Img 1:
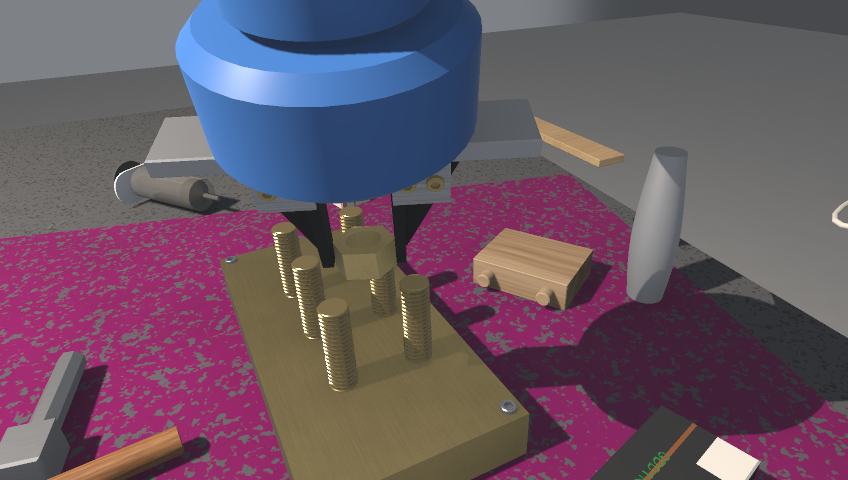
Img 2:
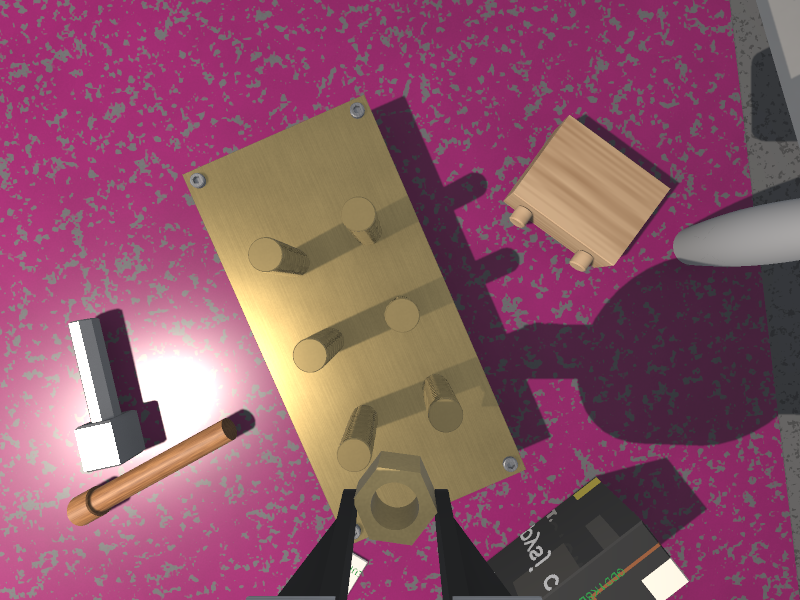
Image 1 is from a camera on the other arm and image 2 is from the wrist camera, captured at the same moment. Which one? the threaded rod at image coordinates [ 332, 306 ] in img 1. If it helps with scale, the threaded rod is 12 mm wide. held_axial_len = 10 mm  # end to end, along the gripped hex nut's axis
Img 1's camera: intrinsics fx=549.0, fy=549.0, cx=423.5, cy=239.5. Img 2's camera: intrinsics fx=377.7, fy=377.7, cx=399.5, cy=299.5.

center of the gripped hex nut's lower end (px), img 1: [367, 264]
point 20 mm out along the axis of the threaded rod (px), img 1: [325, 260]
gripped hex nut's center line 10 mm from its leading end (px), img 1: [363, 240]
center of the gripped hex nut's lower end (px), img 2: [396, 485]
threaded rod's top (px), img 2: [354, 455]
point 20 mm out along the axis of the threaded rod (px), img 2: [345, 486]
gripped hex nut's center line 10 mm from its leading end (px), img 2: [394, 505]
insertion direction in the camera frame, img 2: [0.00, -0.02, 1.00]
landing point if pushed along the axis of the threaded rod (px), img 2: [397, 458]
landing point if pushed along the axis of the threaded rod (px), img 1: [371, 305]
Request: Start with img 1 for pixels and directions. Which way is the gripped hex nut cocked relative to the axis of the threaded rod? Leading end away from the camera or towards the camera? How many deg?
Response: 0°
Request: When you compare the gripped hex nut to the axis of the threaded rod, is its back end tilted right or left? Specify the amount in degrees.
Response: left, 3°
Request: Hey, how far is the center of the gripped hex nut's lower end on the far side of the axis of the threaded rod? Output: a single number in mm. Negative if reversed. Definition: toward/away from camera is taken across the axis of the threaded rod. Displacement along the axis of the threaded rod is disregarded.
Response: -2.9
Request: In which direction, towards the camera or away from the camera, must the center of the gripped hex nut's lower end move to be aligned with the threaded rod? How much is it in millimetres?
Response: away, 2.9 mm
